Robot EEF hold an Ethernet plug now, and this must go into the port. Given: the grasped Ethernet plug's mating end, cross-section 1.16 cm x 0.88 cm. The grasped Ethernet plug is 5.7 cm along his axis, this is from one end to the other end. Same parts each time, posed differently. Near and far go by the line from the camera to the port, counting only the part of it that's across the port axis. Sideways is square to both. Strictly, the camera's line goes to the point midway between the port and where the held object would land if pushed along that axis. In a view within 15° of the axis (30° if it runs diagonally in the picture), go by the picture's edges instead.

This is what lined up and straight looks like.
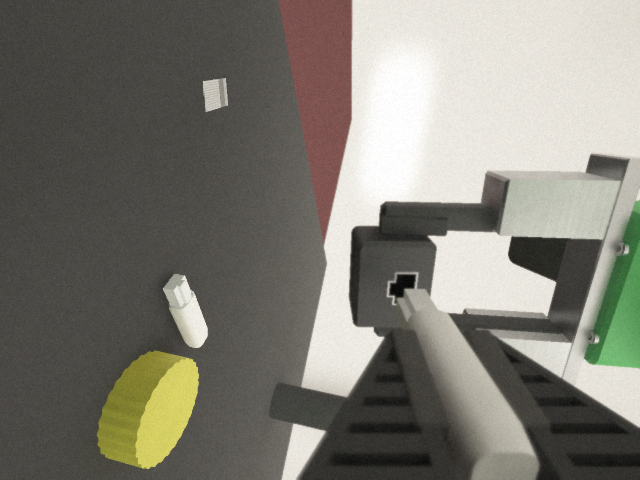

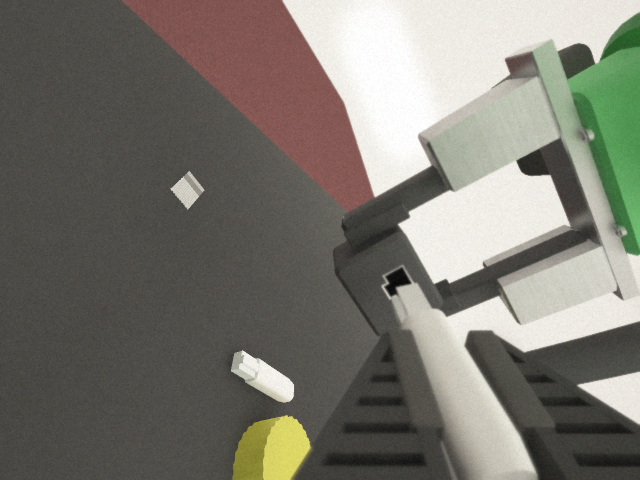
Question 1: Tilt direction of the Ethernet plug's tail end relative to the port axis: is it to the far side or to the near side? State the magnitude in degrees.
6 degrees to the far side
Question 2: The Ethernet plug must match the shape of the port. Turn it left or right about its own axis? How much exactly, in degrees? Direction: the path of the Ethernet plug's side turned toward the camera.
18 degrees left
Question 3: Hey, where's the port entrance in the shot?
(401,284)
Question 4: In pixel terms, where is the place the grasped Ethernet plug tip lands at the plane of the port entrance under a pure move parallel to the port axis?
(401,284)

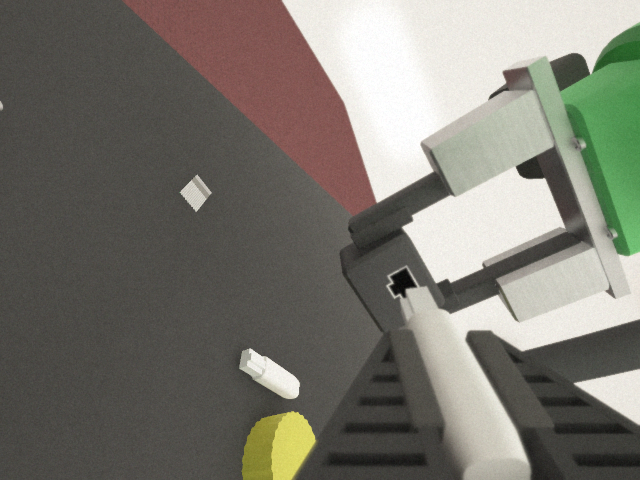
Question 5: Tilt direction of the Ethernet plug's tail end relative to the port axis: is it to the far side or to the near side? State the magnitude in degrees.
0 degrees
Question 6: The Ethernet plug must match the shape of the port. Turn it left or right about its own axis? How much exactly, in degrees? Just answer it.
22 degrees left
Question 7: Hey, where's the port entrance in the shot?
(405,284)
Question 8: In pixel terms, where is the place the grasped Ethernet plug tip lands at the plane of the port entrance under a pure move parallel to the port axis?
(405,280)

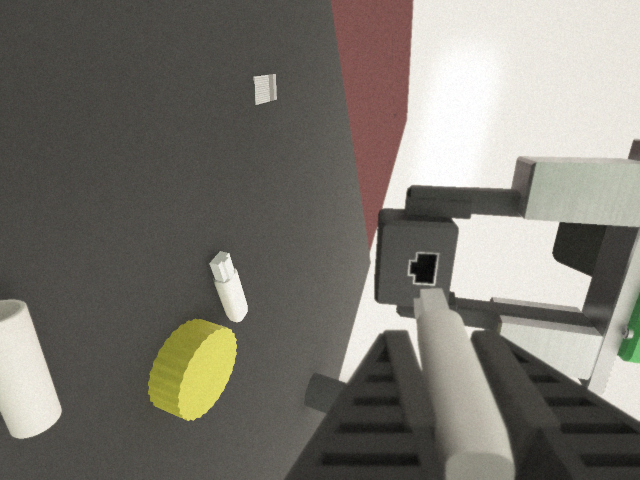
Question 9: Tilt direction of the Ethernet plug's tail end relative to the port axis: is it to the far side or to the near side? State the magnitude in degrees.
1 degree to the far side
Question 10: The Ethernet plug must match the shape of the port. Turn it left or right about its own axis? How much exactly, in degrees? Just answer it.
8 degrees right
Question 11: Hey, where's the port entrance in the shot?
(425,268)
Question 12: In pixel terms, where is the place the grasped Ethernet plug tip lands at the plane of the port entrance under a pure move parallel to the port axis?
(424,280)

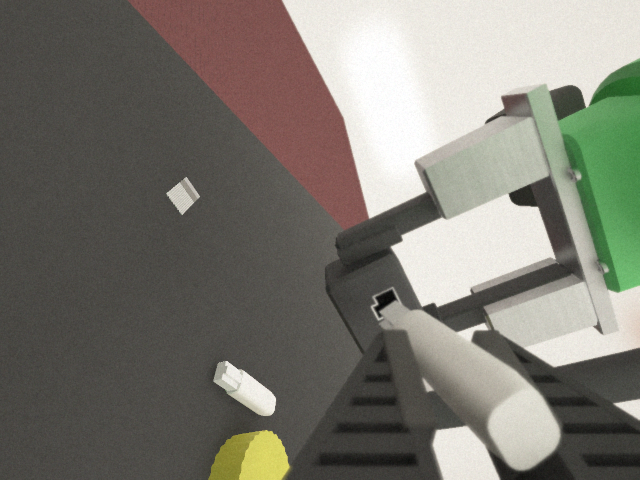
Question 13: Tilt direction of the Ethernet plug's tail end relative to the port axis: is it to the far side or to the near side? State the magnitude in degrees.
9 degrees to the near side
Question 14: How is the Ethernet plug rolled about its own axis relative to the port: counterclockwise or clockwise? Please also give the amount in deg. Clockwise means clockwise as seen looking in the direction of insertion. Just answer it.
4 degrees counterclockwise
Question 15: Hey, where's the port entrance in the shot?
(390,306)
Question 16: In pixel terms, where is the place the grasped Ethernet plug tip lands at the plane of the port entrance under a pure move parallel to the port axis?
(390,306)

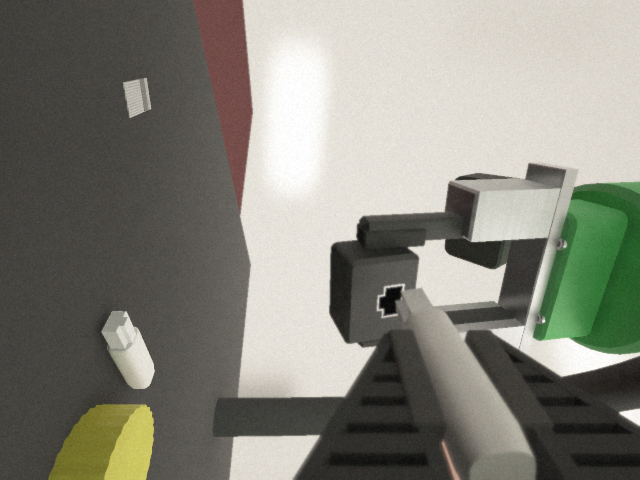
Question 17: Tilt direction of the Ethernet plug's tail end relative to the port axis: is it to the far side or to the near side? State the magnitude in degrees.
12 degrees to the near side
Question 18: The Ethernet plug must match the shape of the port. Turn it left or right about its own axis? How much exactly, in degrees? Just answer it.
11 degrees right
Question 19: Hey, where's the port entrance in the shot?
(392,300)
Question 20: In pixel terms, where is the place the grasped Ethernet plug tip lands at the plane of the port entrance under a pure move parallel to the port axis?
(394,286)

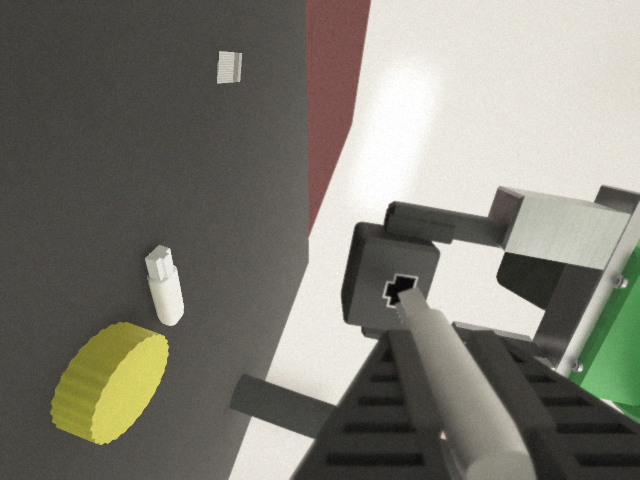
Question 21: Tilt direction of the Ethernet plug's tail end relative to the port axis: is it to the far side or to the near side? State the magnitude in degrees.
0 degrees
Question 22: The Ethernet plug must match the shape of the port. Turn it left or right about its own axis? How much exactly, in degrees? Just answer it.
32 degrees right
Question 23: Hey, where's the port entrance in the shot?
(402,291)
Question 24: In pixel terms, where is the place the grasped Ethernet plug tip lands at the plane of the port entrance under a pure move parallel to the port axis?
(406,292)
